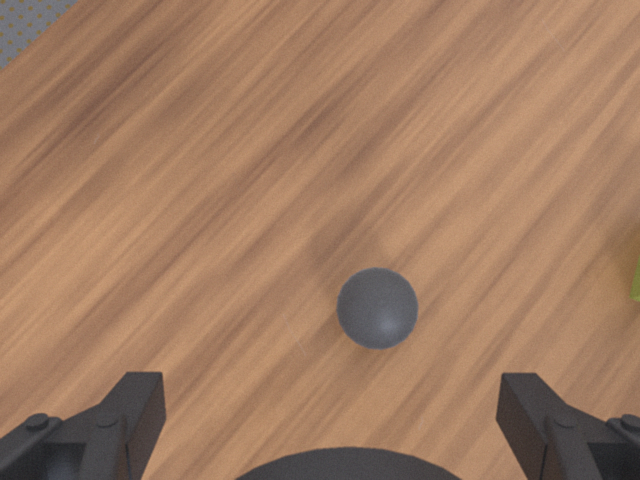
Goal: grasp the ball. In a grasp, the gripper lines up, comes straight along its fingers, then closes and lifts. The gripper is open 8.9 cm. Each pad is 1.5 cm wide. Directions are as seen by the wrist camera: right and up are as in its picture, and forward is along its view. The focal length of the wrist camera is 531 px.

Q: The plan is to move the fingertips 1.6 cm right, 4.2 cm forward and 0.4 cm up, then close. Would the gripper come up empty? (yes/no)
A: yes

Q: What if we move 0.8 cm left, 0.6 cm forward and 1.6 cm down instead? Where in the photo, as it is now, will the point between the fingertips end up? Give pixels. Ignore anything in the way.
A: (304, 448)

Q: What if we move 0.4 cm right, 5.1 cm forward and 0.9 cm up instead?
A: (339, 329)

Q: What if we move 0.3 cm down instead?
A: (332, 409)
